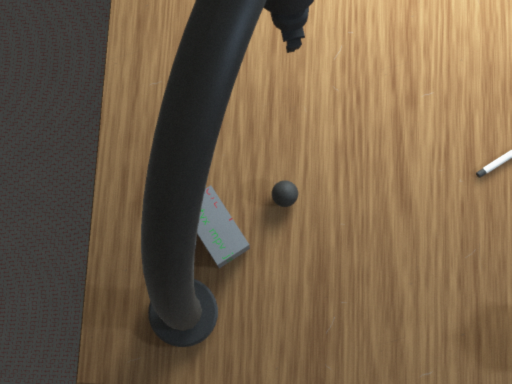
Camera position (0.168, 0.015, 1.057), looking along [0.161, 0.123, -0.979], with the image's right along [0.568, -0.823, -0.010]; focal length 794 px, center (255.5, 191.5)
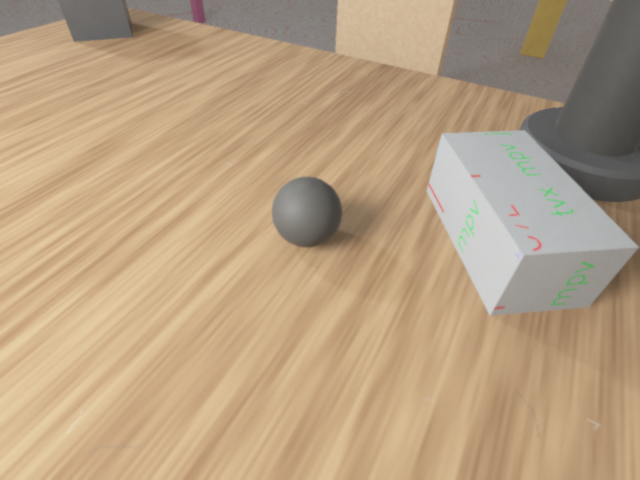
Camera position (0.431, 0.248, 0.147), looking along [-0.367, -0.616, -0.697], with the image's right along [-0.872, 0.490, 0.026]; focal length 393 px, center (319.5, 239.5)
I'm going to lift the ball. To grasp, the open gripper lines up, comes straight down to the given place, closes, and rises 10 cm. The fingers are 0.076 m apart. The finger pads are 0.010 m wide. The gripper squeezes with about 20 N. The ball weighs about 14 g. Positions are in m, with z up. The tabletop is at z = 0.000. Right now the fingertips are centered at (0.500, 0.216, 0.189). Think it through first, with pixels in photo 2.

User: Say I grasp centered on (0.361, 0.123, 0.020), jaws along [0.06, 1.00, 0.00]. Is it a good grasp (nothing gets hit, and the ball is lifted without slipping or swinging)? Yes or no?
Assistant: Open fingertips: (283, 180) and (351, 276)
Their height above the table: 0.020 m
Way in: clear.
The fingers overlap it by 0.016 m from their tips.
Width at the pads: 0.034 m
Once gripped, the pads press on it about 10° from head-on.
Weight: about 14 g
Center of mass: (307, 212), 0.002 m horizontally from the middle of where it's gripped
The pads can hold that.
Answer: Yes
